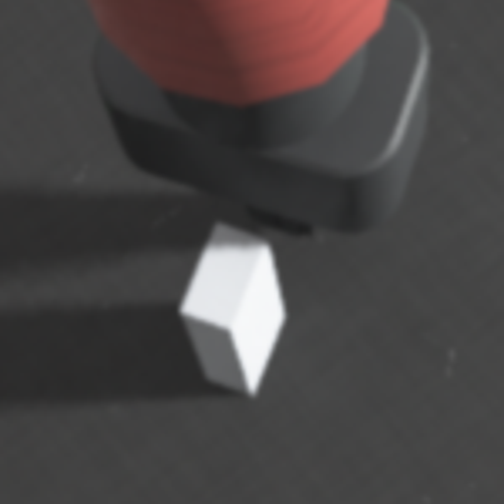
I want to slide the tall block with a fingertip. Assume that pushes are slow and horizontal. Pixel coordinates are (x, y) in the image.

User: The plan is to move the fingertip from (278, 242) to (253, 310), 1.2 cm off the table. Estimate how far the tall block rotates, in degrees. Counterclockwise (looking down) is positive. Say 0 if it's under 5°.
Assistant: 0
